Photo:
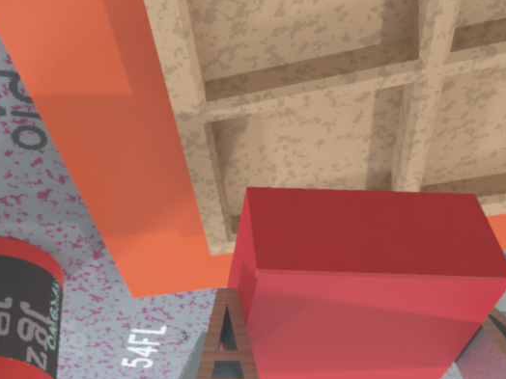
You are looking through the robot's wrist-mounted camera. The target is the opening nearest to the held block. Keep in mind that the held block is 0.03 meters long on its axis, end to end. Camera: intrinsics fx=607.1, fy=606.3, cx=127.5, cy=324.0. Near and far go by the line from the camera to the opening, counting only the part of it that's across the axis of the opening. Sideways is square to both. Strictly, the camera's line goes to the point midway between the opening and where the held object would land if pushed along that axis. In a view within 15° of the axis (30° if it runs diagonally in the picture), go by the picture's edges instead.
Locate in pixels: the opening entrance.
(310, 174)

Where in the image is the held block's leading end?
(329, 266)

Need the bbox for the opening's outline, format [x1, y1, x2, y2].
[210, 87, 415, 238]

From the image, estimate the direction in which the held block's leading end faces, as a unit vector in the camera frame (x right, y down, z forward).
[0.04, -0.78, 0.62]

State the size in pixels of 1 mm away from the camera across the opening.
2.0

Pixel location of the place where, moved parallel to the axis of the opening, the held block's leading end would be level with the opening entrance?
(310, 156)

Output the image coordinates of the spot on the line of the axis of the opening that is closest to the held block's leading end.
(329, 282)

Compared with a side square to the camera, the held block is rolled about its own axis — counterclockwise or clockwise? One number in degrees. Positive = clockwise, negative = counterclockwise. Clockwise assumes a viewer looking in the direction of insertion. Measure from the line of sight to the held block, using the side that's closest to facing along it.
23.0

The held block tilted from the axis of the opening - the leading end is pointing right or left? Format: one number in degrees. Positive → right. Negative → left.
-1.9

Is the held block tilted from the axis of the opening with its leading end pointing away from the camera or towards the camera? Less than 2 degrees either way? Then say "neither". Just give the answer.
Away

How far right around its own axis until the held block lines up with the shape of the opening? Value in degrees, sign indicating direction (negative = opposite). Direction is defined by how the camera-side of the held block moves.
-15.3

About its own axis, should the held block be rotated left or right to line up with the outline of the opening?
Left

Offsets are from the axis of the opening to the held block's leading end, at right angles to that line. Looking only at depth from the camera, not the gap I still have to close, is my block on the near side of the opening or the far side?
It's on the near side.

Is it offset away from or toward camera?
Toward
